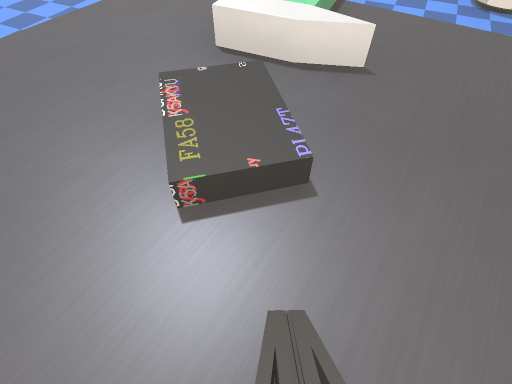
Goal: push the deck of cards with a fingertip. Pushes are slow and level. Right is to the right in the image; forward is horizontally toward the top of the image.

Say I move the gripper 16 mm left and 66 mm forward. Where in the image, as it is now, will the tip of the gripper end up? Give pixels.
(239, 166)

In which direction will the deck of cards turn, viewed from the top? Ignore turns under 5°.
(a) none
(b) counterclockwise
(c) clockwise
a

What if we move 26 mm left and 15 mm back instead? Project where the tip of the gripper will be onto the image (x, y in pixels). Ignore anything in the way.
(192, 382)

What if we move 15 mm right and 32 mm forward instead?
(321, 231)

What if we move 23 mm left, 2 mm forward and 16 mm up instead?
(204, 298)

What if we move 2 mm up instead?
(286, 321)

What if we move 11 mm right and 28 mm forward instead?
(311, 241)
